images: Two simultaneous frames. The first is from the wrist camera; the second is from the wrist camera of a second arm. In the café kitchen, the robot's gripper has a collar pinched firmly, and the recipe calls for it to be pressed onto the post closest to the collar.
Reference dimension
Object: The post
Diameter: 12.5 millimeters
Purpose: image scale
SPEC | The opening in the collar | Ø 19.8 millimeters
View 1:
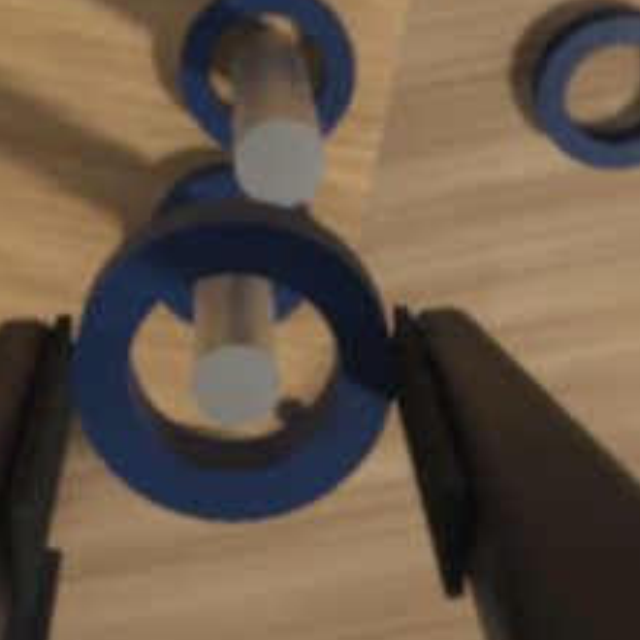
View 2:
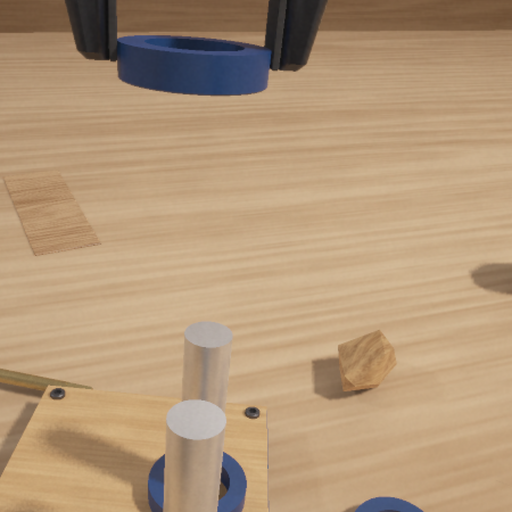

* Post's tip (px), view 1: [280, 163]
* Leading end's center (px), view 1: [233, 345]
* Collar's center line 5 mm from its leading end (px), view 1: [233, 367]
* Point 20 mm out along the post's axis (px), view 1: [287, 210]
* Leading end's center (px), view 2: [193, 81]
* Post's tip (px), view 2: [208, 334]
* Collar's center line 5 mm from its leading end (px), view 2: [194, 54]
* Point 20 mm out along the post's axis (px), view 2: [213, 264]
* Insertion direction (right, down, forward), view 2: [-0.07, 0.86, 0.51]
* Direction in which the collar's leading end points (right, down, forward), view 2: [-0.07, 0.86, 0.51]
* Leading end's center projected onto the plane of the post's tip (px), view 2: [181, 334]
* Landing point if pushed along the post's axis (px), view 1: [228, 164]
